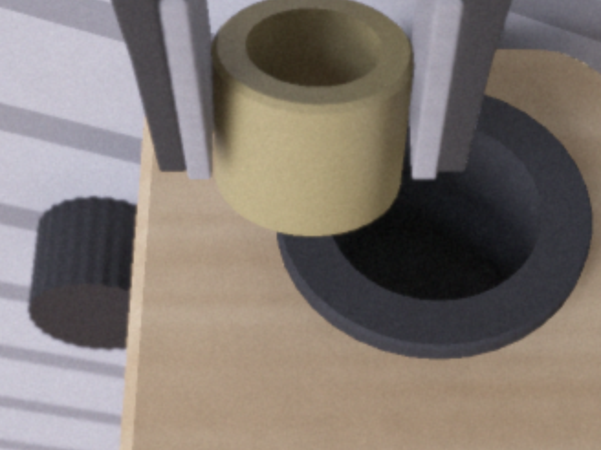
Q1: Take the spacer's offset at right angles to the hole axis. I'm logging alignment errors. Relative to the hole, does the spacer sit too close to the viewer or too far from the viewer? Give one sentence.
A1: It sits too close to the viewer.

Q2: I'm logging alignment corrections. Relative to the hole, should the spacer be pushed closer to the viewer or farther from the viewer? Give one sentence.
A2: It should be pushed farther from the viewer.

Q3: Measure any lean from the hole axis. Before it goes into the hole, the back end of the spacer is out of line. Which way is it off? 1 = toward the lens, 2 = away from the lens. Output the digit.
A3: 2

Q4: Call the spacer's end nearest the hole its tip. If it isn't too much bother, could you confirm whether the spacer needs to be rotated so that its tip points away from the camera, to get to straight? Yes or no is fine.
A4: Yes

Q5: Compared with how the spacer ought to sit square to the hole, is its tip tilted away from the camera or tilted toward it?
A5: Toward it

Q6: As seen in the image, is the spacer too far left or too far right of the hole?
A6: Too far left

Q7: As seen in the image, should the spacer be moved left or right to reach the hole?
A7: Right

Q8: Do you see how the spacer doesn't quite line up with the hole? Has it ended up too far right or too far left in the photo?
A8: It's ended up too far left.
